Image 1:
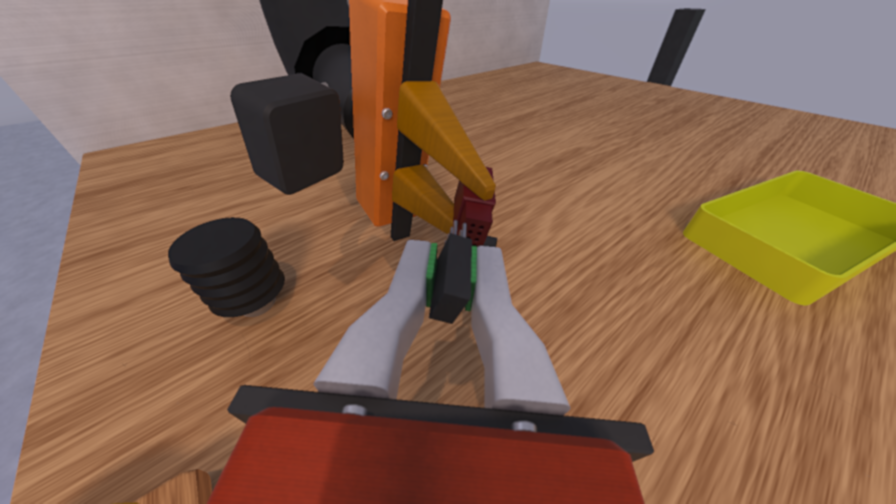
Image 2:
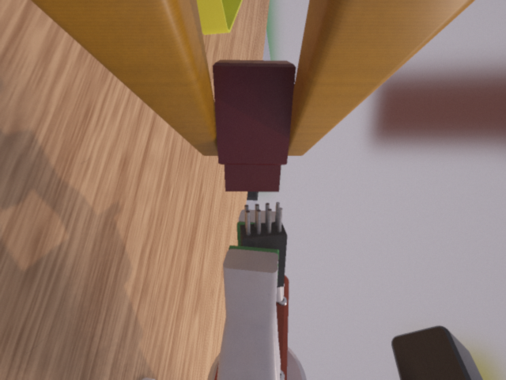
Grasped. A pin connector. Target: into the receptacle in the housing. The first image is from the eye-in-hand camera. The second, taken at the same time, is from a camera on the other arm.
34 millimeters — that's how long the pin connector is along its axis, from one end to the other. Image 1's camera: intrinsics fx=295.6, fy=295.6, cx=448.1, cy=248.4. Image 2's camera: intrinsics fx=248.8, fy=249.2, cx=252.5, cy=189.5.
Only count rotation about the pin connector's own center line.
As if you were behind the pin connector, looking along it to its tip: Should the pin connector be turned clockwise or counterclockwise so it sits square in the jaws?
counterclockwise
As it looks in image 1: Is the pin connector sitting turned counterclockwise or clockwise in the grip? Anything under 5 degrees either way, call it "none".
clockwise
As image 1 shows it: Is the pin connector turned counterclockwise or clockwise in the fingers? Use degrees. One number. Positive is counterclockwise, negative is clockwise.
-17
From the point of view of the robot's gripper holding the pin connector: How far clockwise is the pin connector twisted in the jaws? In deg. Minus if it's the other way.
+17
